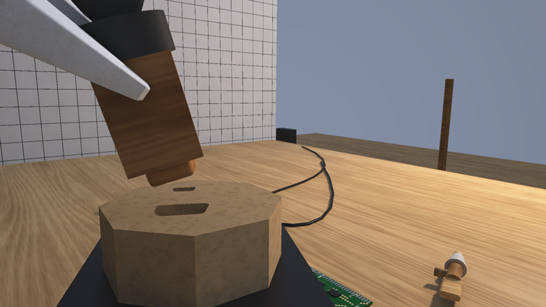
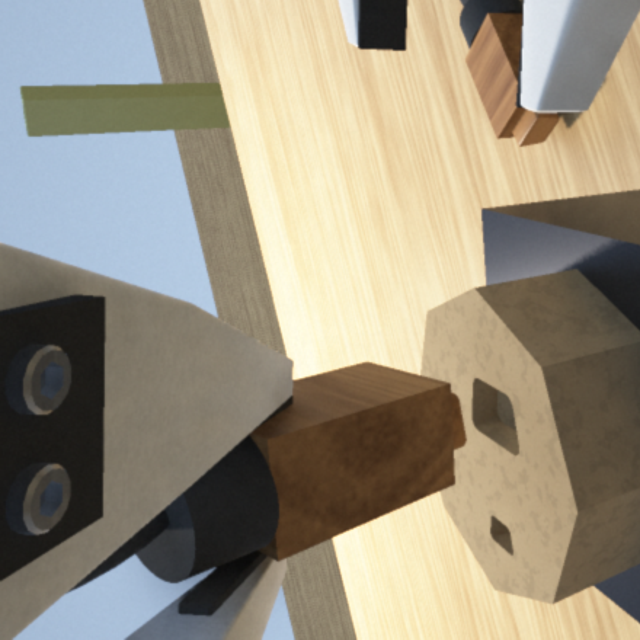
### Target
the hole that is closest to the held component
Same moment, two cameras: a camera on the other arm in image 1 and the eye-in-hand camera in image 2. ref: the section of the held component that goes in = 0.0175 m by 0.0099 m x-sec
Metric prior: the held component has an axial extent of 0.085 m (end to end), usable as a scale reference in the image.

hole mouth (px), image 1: [181, 209]
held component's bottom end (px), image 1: [173, 177]
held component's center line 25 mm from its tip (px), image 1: [148, 104]
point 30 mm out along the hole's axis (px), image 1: [178, 124]
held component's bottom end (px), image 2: [435, 411]
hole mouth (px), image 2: [493, 414]
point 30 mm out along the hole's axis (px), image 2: [344, 457]
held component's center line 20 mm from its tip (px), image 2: [342, 443]
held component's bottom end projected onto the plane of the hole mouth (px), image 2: [496, 395]
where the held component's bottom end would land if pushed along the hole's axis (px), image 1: [174, 214]
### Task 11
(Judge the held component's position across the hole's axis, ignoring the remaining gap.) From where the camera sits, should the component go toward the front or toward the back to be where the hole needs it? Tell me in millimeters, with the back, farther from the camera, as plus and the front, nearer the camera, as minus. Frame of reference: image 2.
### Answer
+3.8 mm
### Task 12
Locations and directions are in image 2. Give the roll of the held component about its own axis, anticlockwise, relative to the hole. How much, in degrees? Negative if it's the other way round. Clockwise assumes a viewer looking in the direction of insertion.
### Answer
+2.1
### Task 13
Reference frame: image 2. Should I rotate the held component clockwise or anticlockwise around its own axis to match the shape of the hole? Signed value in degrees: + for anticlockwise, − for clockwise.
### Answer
-2.1
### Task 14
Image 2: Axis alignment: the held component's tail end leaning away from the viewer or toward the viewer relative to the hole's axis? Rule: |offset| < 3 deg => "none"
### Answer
toward
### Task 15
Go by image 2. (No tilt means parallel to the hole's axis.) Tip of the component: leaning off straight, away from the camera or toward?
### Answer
Away
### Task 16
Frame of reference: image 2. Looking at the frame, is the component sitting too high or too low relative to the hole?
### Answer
Too high
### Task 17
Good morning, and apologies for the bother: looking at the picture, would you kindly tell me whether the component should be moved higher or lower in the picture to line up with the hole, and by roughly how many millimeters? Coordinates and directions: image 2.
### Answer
Lower, by 3.5 mm
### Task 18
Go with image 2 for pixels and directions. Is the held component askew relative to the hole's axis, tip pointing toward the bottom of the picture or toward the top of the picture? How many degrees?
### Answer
2.9 deg up
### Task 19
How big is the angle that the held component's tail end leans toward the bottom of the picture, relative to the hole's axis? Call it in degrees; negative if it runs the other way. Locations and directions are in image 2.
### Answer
+2.9
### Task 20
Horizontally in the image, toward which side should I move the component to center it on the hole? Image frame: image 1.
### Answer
The right.
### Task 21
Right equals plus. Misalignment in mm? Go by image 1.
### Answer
-2.2 mm
